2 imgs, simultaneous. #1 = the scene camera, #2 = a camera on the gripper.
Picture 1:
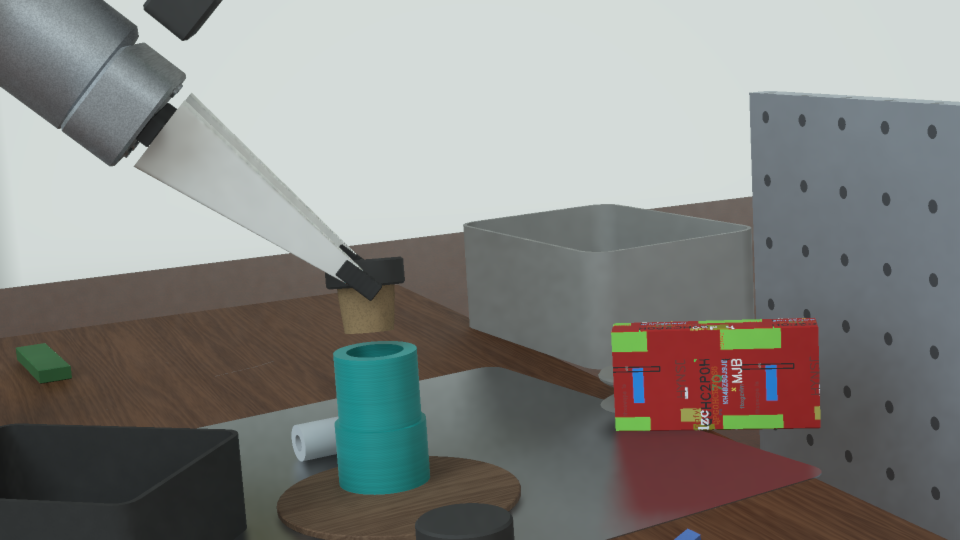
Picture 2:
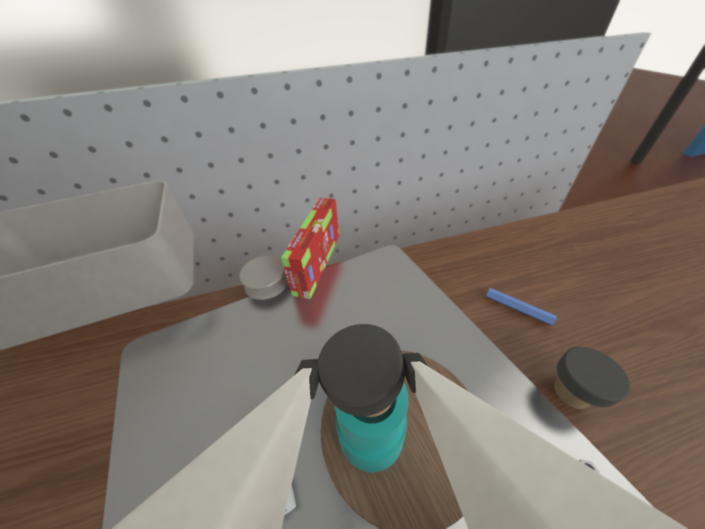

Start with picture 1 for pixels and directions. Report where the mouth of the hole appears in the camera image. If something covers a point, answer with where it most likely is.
(374, 350)

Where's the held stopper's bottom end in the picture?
(369, 331)

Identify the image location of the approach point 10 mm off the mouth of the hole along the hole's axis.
(373, 329)

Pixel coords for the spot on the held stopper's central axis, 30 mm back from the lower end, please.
(364, 265)

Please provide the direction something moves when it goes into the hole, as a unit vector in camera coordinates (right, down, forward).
[0.06, 0.98, 0.17]

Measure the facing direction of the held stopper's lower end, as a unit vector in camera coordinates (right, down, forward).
[0.08, 1.00, 0.01]

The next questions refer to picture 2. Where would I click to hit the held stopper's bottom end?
(371, 391)

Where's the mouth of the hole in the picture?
(370, 395)

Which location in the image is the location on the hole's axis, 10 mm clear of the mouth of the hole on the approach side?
(370, 387)

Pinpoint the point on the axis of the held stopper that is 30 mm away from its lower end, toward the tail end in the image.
(359, 363)

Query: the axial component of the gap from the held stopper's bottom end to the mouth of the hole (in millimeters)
9.2 mm

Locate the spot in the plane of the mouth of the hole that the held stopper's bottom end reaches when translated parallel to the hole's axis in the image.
(371, 399)

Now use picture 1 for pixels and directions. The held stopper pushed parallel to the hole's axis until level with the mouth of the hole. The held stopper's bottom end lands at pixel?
(370, 351)

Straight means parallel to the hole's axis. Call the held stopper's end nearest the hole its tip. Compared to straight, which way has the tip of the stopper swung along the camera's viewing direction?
Toward the camera

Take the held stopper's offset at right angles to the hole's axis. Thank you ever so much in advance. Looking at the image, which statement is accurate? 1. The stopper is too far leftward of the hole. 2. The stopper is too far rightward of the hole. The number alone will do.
1

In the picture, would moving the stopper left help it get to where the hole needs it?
No

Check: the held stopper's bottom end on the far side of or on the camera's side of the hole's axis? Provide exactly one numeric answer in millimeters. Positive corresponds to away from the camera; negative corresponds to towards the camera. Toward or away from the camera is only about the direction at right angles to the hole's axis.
-0.2

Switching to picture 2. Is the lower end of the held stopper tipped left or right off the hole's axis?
right

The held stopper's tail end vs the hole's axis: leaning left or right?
left
